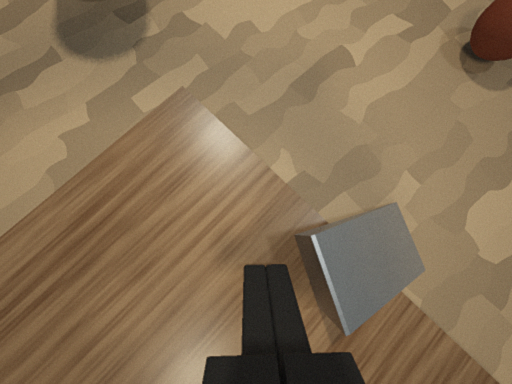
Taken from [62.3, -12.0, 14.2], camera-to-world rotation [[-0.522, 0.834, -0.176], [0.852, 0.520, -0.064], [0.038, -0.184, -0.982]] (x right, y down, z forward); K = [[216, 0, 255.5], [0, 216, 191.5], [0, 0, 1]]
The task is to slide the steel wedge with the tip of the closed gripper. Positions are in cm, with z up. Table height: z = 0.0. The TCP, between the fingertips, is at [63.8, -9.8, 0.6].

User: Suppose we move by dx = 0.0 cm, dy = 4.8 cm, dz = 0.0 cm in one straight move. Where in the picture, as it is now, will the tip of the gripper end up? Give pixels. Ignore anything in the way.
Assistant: [334, 319]

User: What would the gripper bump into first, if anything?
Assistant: The steel wedge

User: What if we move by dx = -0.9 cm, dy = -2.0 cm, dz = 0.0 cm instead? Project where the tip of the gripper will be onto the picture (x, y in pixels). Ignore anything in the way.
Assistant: [245, 243]

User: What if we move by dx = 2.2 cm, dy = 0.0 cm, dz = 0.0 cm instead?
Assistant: [245, 308]

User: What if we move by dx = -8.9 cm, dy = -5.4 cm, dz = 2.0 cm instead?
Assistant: [267, 96]

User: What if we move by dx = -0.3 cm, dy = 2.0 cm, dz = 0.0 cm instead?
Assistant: [296, 288]
